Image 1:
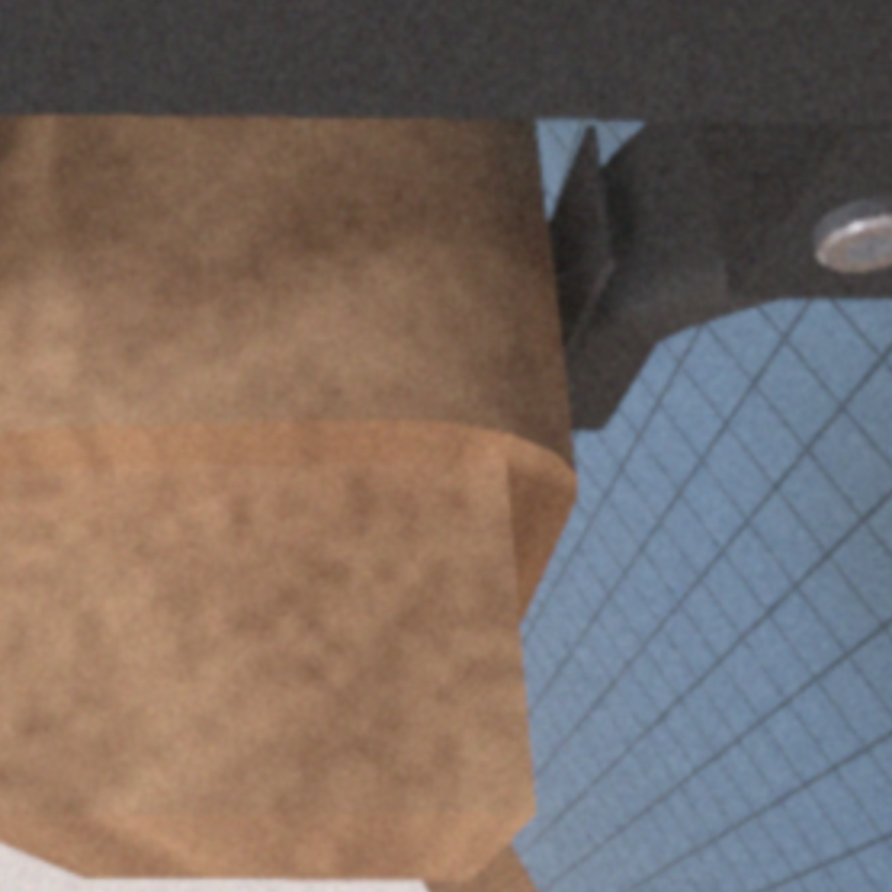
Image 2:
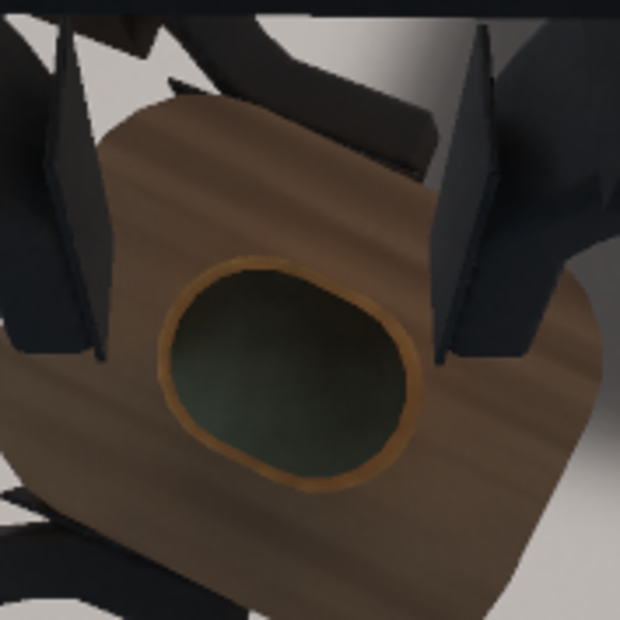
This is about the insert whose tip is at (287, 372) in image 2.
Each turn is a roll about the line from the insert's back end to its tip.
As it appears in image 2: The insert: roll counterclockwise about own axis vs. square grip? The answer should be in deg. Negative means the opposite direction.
-4
